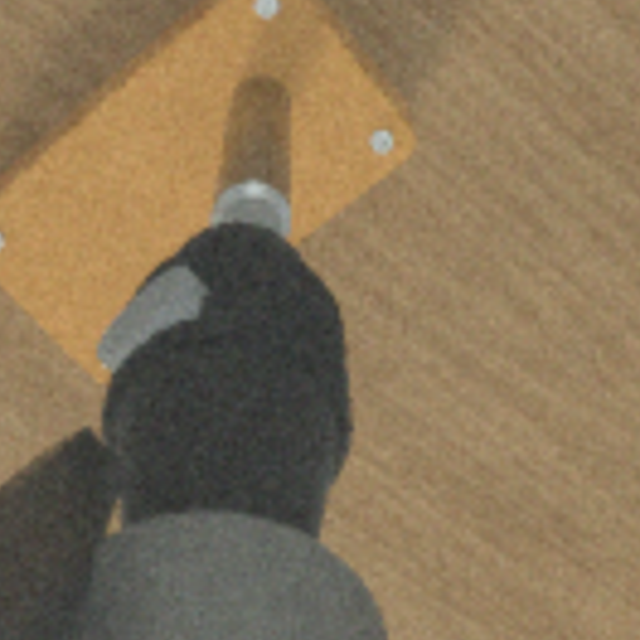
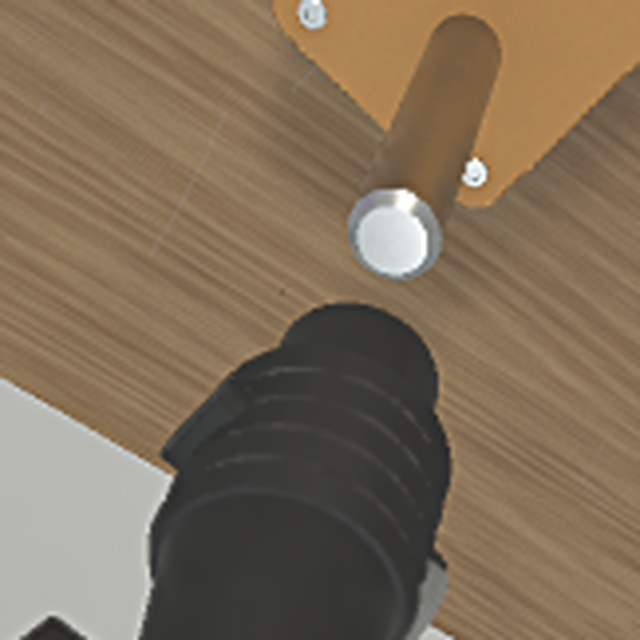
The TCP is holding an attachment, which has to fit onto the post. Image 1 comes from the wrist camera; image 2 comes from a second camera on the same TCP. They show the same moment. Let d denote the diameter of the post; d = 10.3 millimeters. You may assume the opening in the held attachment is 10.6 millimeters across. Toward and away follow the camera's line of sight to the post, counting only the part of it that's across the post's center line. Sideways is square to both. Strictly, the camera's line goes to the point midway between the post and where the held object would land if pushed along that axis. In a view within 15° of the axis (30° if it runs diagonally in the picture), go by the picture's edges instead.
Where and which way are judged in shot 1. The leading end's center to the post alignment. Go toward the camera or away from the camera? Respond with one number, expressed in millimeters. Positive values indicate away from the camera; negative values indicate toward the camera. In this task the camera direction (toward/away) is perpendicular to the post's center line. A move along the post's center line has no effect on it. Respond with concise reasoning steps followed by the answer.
Shot 1: leading end at (237, 289), post at (250, 224)
Shot 2: leading end at (357, 377), post at (392, 241)
Let g be the gap along the axis, d the offset away from shot 1's camera, and s the offset to the right in shot 1
s ≈ -0.9 mm
In shot 1 it looks 7.0 mm out along the axis: 0.35 g + 0.94 d + 0.01 s = 7.0
In shot 2 it looks 12.7 mm out along the axis: 0.46 g - 0.81 d + 0.36 s = 12.7
Solving: g = 25.0 mm, d = -1.9 mm
=> +1.9
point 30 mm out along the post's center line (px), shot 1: (243, 324)
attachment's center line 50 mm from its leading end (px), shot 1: (218, 556)
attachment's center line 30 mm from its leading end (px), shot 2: (286, 571)
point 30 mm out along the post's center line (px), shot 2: (335, 387)
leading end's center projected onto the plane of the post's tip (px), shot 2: (401, 257)
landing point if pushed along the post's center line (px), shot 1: (244, 210)
